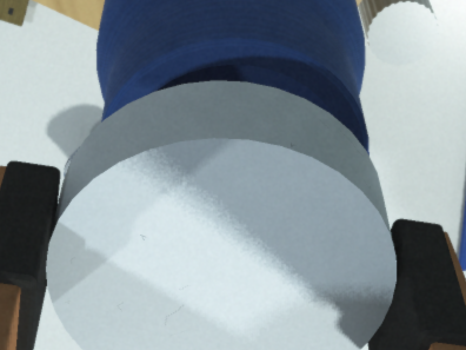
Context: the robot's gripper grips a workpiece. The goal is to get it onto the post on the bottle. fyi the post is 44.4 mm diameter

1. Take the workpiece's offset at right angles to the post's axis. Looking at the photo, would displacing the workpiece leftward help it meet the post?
No
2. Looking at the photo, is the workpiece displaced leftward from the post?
Yes
